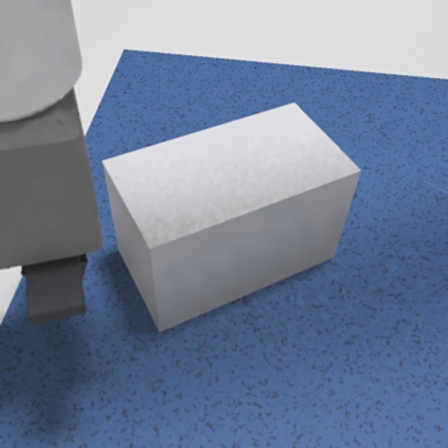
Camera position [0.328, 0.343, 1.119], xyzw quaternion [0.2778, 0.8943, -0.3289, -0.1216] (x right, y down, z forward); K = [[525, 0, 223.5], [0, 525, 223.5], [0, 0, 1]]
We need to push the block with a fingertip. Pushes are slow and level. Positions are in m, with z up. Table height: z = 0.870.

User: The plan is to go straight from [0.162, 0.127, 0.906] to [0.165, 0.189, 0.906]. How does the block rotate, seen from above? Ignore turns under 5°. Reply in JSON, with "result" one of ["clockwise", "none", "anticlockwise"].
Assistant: {"result": "clockwise"}
